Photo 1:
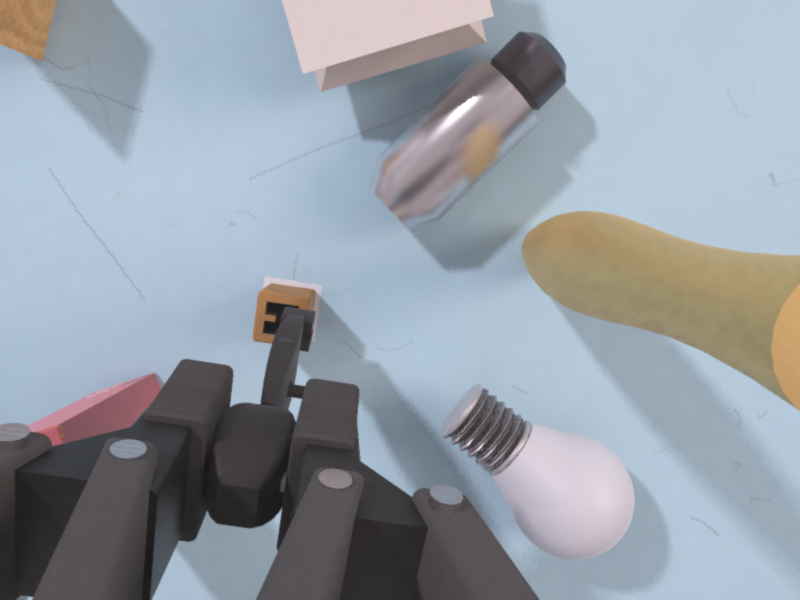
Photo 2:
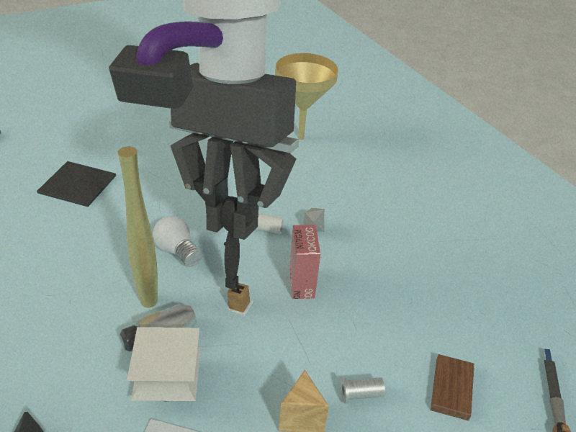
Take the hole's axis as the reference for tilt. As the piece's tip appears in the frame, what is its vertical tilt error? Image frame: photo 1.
Tip tilted up

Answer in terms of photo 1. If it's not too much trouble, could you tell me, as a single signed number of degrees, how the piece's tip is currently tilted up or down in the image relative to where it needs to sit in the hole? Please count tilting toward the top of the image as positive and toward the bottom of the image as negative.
+12°

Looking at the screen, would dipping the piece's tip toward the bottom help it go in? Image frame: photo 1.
Yes

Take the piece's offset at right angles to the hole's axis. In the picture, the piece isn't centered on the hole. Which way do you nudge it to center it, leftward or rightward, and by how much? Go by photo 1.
Leftward, 4.7 mm

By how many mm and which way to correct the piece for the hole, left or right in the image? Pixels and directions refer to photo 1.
4.7 mm left
